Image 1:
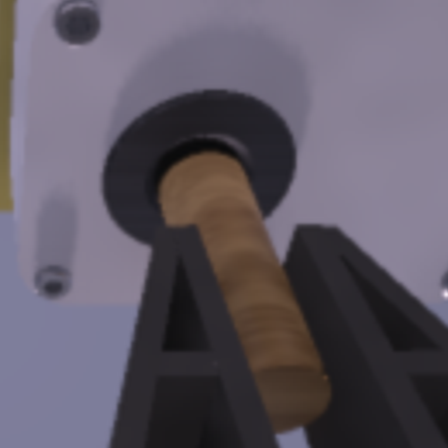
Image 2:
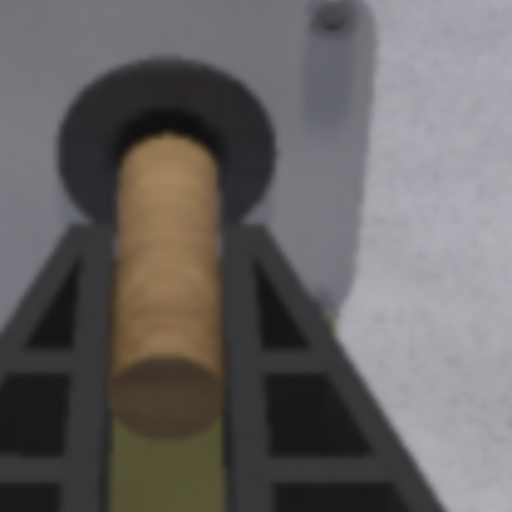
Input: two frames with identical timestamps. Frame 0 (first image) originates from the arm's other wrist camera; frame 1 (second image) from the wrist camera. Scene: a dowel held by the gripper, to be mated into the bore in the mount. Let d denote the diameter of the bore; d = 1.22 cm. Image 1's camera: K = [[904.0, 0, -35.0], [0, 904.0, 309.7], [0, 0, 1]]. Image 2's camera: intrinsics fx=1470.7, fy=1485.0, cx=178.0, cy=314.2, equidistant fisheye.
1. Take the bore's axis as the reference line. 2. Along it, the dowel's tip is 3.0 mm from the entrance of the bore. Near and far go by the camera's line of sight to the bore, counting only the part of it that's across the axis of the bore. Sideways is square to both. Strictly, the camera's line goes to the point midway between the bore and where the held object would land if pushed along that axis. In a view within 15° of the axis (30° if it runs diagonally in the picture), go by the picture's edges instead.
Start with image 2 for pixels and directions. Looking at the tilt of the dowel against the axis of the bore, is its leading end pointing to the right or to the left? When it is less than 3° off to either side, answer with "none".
none
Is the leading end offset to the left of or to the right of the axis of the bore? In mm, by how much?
0 mm
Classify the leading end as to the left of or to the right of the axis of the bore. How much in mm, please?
0 mm
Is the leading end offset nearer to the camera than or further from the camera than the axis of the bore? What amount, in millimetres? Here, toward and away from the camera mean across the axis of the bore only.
1 mm further
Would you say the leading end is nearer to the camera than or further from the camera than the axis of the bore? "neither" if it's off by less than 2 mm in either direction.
neither
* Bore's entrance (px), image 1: [199, 180]
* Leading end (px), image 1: [202, 189]
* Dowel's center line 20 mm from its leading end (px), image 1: [236, 289]
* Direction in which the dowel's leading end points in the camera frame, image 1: [-0.02, -0.69, 0.72]
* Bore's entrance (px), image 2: [166, 159]
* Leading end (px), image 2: [168, 178]
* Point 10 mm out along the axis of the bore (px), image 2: [166, 209]
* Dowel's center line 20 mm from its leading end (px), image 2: [167, 285]
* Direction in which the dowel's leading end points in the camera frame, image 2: [0.00, -0.64, 0.77]
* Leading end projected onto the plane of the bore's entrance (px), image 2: [168, 164]
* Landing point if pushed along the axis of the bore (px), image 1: [197, 176]
